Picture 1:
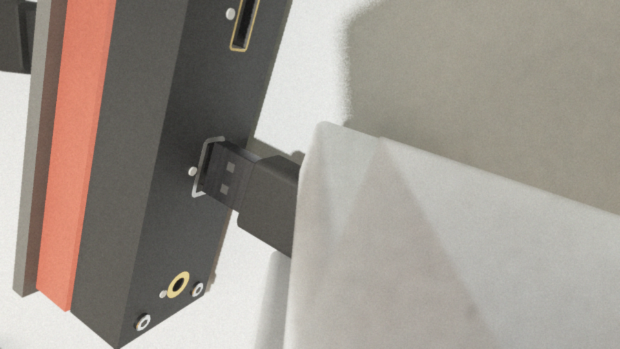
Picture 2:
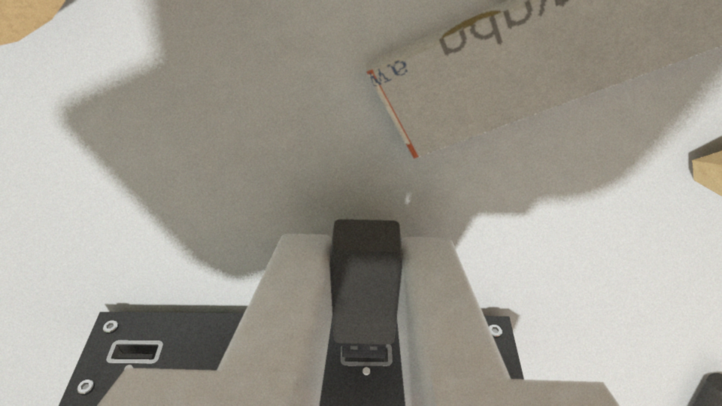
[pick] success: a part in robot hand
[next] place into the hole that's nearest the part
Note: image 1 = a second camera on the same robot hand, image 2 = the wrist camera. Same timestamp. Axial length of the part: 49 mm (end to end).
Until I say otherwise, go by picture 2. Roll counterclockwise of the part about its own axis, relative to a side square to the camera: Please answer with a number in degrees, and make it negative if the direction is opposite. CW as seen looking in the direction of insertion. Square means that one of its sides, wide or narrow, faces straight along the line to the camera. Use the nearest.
0

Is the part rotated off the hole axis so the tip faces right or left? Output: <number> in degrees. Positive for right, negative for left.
0

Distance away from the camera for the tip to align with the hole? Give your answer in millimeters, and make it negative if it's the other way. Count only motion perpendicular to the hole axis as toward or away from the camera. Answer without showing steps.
0

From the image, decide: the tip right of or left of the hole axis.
left

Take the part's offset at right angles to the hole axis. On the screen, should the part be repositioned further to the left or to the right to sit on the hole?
It should be repositioned further to the right.

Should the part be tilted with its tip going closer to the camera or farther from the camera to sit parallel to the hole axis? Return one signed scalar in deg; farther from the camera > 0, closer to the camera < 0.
0
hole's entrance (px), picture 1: [208, 166]
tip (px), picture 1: [214, 165]
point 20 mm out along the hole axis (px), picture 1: [281, 207]
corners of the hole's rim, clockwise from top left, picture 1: [207, 142], [221, 140], [209, 188], [194, 193]
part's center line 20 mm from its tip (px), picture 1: [287, 206]
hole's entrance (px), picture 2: [366, 354]
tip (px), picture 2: [363, 350]
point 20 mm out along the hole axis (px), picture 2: [367, 315]
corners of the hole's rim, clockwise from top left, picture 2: [345, 346], [387, 346], [388, 362], [344, 361]
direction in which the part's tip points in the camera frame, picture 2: [-0.01, 0.71, 0.70]
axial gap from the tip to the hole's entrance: 1 mm
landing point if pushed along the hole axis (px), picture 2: [363, 352]
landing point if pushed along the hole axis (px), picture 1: [210, 163]

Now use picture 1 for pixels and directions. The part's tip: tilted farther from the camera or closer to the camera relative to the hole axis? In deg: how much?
0°

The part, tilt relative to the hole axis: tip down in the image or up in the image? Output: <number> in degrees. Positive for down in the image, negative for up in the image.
0
